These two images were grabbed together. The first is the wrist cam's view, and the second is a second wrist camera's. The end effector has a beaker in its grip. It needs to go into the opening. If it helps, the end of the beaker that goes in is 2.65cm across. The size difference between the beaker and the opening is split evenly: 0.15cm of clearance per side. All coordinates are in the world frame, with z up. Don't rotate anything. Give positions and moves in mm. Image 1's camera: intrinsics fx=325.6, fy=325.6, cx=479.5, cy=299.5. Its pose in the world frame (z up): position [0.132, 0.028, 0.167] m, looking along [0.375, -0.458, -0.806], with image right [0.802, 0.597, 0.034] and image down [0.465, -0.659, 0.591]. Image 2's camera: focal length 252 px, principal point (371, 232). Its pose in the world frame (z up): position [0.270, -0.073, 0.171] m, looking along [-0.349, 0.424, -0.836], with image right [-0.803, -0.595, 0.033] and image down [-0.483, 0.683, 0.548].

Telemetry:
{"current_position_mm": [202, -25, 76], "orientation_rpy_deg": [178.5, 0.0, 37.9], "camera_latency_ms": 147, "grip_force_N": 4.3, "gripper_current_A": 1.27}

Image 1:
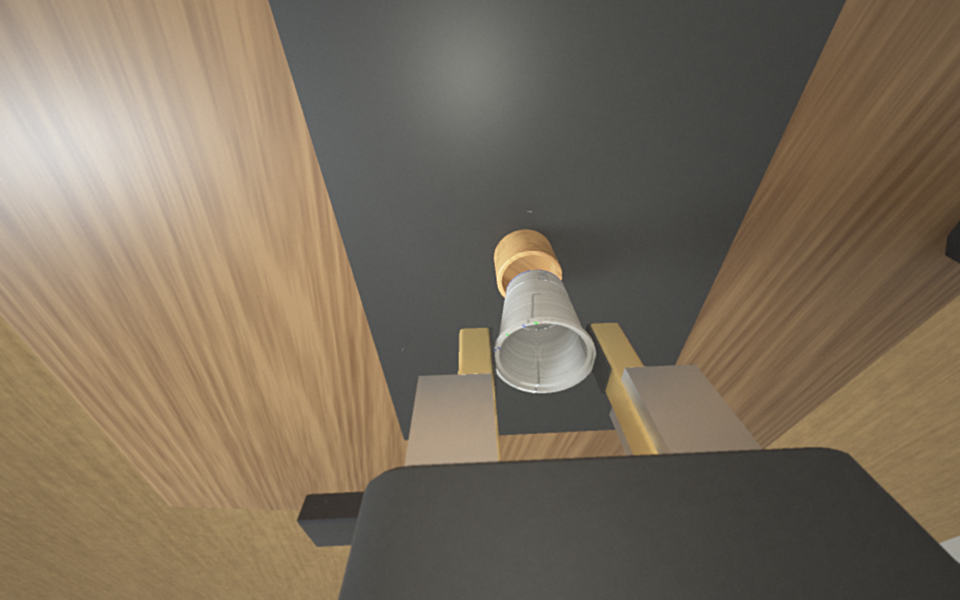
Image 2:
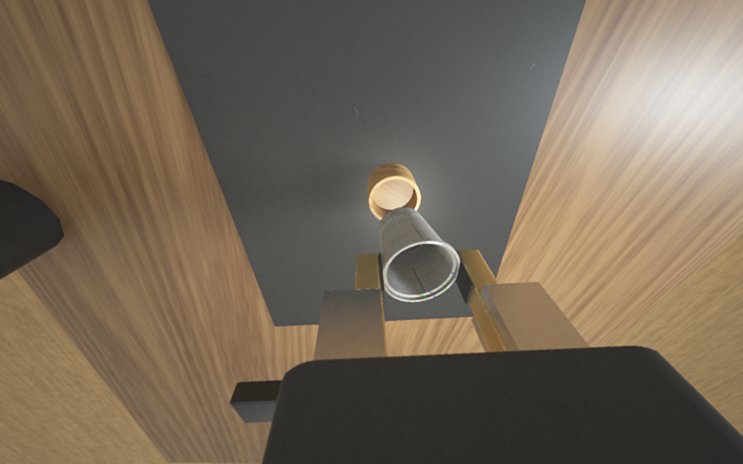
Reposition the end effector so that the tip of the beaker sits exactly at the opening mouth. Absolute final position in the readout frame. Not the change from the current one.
[207, -29, 54]

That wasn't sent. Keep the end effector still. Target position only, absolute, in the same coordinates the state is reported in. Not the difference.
[202, -25, 76]
